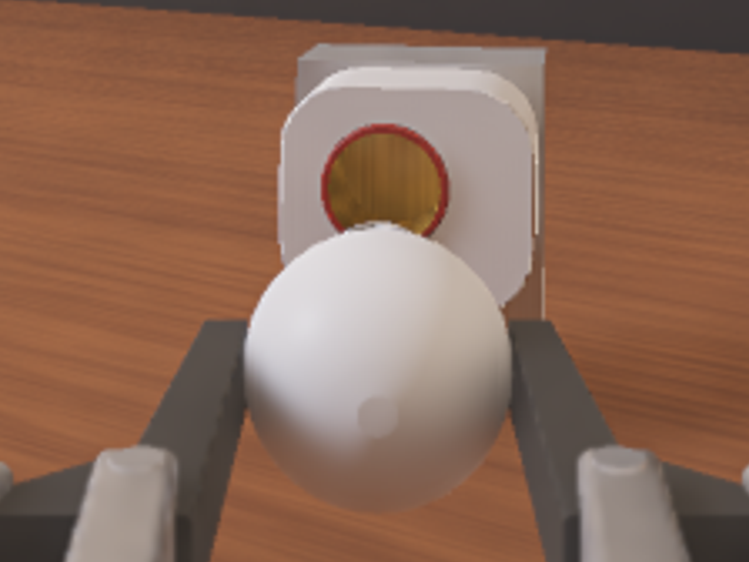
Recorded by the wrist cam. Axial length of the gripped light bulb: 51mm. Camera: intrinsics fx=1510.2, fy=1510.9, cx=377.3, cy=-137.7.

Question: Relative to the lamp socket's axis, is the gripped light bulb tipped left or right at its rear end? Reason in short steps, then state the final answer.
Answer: Leading end at (377, 280)
50 mm back along its center line: (377, 412)
If it were straight, that would be at (316, 413)
The difference has a component of 61.2 px right
At about 9.47 px/mm, that's 61.2 / 9.47 = 6.5 mm
Its rear end leans asin(6.5 / 50) = 7° that way, so its leading end points left
Answer: Right
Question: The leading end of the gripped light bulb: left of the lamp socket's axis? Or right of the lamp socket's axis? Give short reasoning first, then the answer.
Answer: Leading end at (377, 280), lamp socket at (384, 189)
Gap along the axis ≈ 34.5 mm
Pushed straight in, it lands at (405, 219)
Its miss has a component of 21.5 px right
Scale that way ≈ 6.2 px/mm
Offset = 21.5 / 6.2 = 3.5 mm
Answer: Right
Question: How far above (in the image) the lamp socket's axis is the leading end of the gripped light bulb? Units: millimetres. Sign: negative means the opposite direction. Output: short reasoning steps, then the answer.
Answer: Leading end at (377, 280), lamp socket at (384, 189)
Gap along the axis ≈ 34.5 mm
Pushed straight in, it lands at (405, 219)
Its miss has a component of 29.4 px down in the image
Scale that way ≈ 6.23 px/mm
Offset = 29.4 / 6.23 = 4.7 mm
Answer: -4.7
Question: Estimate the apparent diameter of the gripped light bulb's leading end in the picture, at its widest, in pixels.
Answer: 112 px
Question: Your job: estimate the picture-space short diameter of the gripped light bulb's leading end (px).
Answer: 111 px
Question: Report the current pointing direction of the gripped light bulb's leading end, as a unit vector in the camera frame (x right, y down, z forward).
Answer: [0.00, 0.00, 1.00]
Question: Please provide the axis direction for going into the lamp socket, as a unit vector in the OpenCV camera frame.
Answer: [0.13, -0.01, 0.99]
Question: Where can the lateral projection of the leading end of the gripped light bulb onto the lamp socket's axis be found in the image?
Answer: (352, 244)
